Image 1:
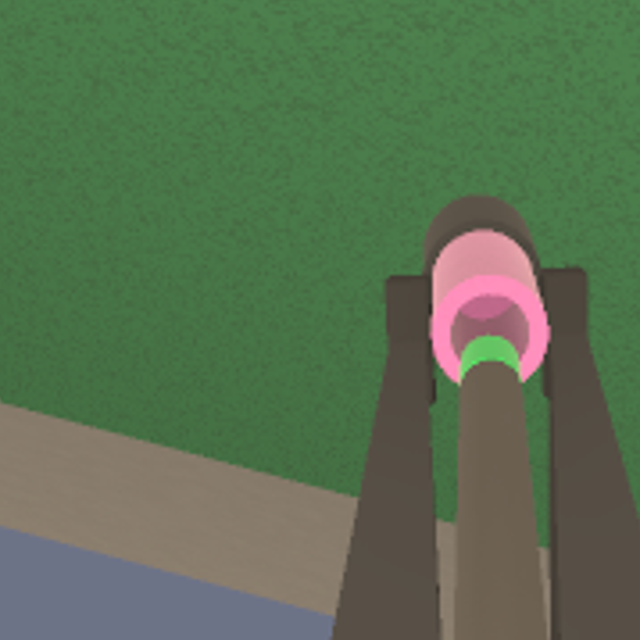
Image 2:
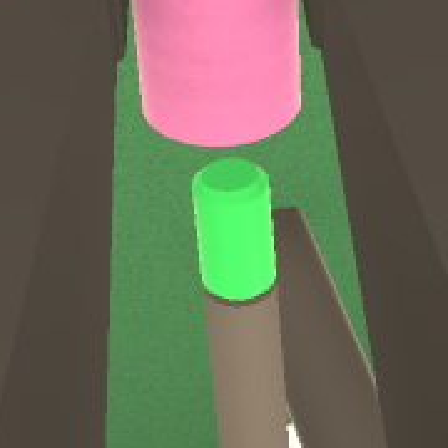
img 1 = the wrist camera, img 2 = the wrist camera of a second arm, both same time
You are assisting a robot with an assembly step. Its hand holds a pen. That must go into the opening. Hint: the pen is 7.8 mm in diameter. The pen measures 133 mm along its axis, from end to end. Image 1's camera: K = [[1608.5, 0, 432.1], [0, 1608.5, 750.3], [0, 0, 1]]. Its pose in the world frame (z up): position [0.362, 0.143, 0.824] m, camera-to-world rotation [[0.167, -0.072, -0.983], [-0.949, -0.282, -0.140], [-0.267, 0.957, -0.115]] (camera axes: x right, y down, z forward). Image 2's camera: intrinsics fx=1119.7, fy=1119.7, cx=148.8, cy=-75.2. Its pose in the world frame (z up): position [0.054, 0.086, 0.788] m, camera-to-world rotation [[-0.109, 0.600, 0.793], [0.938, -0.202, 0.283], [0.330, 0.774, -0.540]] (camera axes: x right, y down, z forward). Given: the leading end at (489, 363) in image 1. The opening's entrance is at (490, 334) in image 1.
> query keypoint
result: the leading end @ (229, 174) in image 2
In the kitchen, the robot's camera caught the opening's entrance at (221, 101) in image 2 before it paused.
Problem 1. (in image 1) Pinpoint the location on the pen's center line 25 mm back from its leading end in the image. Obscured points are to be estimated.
(492, 417)
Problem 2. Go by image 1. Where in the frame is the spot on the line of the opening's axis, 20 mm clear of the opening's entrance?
(495, 369)
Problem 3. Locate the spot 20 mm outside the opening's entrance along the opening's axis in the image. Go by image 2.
(232, 262)
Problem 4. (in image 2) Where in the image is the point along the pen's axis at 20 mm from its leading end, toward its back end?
(243, 332)
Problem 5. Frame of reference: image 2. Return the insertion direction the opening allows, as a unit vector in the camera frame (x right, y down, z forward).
[-0.08, -0.92, -0.38]
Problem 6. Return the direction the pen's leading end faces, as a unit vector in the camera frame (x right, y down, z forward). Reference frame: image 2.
[-0.10, -0.93, -0.36]
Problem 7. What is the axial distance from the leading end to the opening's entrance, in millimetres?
7
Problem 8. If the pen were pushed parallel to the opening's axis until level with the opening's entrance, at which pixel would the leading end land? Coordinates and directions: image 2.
(225, 112)
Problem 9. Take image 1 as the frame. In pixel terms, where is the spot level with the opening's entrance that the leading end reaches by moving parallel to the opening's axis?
(488, 350)
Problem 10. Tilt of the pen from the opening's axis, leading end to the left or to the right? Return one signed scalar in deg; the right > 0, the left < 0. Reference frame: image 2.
-1
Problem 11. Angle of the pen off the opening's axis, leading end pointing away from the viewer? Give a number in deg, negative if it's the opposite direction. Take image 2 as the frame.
1
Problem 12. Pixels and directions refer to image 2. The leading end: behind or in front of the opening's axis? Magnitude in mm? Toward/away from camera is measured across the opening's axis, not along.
2 mm in front
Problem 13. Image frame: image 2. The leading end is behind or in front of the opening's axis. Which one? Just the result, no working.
in front
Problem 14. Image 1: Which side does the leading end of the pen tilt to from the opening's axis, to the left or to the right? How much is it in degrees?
1° right
